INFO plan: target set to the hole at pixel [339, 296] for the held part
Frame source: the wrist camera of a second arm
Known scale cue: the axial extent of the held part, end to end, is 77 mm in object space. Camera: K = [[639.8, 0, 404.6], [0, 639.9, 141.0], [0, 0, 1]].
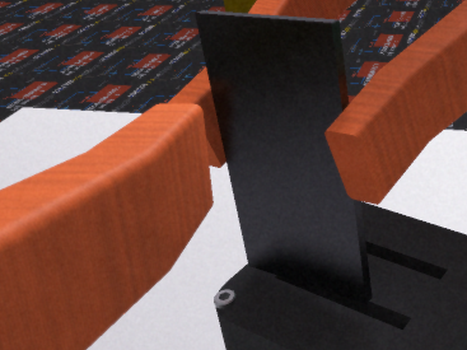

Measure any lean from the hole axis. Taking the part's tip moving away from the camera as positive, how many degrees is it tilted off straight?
-6°
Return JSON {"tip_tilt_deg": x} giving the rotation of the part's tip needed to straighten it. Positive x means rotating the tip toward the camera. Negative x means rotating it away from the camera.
{"tip_tilt_deg": -6}
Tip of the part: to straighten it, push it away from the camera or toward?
Away
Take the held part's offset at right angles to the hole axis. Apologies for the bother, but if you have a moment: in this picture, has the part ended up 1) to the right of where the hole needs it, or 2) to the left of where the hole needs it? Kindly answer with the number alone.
2
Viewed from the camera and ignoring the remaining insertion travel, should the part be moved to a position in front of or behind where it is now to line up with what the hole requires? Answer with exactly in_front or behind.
in_front
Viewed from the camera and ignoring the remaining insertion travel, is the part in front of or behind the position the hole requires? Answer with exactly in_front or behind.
behind
